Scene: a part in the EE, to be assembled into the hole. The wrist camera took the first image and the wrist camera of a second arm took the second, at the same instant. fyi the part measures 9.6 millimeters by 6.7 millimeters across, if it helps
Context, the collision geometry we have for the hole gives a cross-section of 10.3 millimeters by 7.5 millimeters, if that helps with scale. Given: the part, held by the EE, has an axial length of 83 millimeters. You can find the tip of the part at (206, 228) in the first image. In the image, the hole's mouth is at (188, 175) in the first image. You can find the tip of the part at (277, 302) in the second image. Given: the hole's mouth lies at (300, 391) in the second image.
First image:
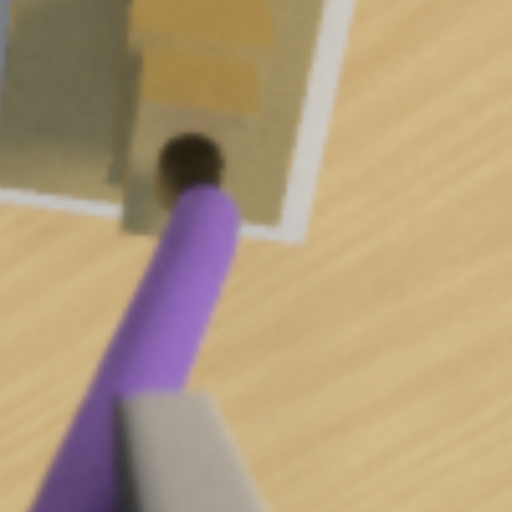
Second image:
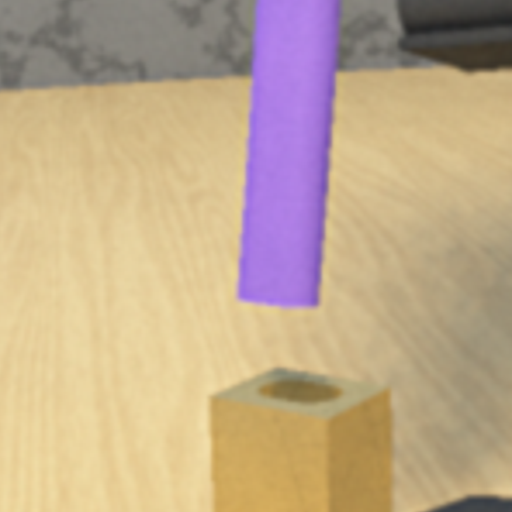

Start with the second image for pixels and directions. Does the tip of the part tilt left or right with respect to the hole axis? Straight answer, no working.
Left
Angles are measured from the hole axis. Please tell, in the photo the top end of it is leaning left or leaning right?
right
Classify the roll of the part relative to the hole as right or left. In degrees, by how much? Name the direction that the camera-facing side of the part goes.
Right, 9°
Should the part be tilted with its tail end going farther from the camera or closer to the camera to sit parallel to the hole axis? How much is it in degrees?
Closer, 8°
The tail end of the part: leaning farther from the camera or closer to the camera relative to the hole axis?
Farther
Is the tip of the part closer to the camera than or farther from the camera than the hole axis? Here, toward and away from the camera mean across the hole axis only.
Closer
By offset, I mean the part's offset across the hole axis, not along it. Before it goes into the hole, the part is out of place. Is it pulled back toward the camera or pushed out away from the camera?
Pulled back
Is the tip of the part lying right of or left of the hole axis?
Left
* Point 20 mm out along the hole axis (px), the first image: (188, 251)
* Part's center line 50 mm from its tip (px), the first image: (108, 452)
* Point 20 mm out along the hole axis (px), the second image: (295, 219)
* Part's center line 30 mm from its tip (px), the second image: (296, 34)
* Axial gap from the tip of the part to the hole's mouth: 10.8 mm
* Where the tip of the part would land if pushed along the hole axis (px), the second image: (280, 394)
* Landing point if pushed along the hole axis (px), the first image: (205, 189)
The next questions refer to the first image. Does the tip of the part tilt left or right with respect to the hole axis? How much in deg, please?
Right, 10°
